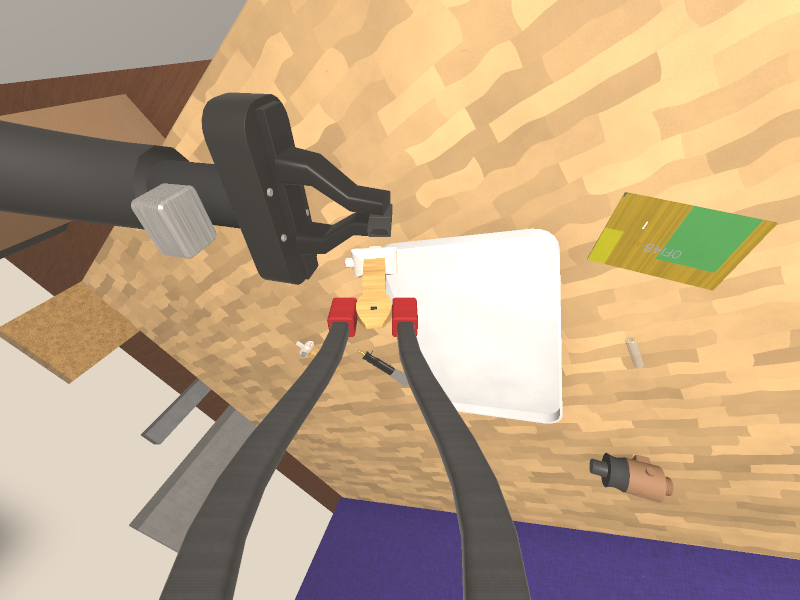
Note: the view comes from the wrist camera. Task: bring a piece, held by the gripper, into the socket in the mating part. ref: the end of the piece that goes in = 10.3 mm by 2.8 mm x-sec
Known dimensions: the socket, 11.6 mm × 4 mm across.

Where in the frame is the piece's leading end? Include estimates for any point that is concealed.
(375, 248)
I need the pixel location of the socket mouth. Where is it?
(379, 232)
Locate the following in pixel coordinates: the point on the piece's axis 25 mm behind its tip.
(374, 270)
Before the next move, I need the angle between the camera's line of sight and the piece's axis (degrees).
26
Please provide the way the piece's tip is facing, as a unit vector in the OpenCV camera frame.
[-0.06, -0.58, 0.81]
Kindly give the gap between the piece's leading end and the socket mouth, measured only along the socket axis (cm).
1.97
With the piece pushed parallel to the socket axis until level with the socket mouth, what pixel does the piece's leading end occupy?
(377, 230)
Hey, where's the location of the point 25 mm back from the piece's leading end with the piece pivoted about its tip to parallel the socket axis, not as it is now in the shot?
(371, 275)
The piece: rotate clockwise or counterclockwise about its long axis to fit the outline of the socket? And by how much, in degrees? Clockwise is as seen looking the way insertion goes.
1° clockwise
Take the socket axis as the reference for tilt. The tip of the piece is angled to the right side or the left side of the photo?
It is angled to the left side.
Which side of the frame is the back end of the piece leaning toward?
Right
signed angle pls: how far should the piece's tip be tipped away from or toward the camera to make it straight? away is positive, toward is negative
-9°
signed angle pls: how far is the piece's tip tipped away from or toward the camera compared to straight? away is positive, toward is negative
+9°
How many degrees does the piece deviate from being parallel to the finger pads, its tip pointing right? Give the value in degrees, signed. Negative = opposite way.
-3
